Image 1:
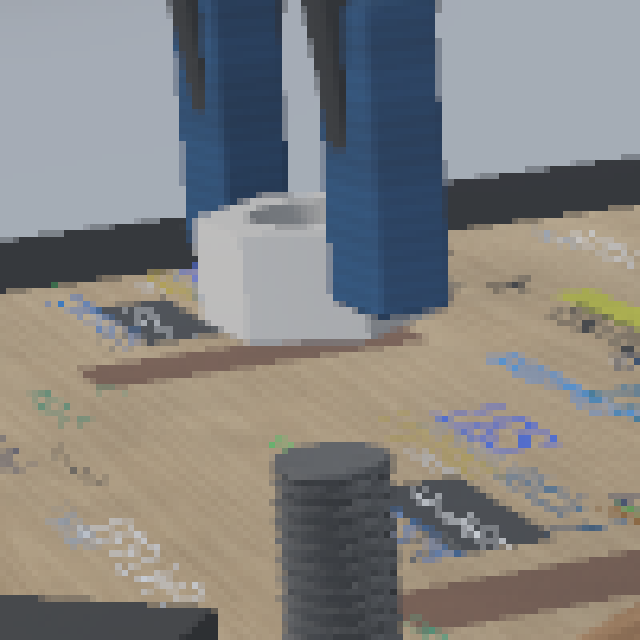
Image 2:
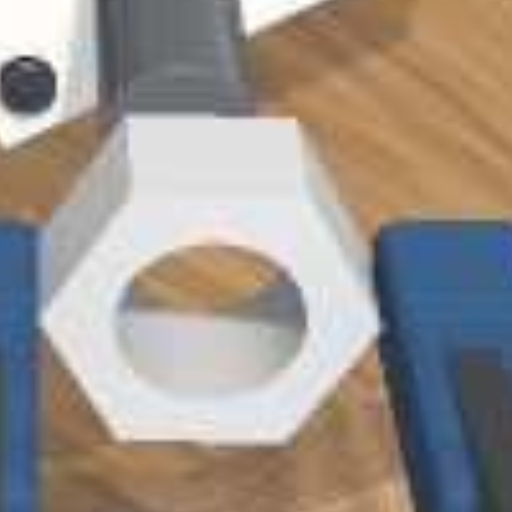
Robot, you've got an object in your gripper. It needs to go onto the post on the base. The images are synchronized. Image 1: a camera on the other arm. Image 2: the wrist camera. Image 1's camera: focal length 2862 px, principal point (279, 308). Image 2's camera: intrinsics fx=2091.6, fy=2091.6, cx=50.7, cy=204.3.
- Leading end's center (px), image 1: (318, 319)
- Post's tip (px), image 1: (331, 457)
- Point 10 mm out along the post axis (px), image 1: (324, 354)
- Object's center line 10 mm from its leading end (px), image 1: (312, 214)
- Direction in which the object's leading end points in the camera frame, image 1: [0.07, 0.97, 0.22]
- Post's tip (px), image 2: (180, 137)
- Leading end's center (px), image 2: (201, 236)
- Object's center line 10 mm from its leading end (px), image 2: (210, 322)
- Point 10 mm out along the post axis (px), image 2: (187, 210)
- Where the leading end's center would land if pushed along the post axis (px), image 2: (190, 136)
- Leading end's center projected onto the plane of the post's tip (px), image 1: (327, 455)
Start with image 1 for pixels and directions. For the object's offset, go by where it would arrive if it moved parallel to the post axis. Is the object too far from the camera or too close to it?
Too far from the camera, by 0.7 mm.
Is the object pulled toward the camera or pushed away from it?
pushed
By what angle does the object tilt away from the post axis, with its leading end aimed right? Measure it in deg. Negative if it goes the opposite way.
0
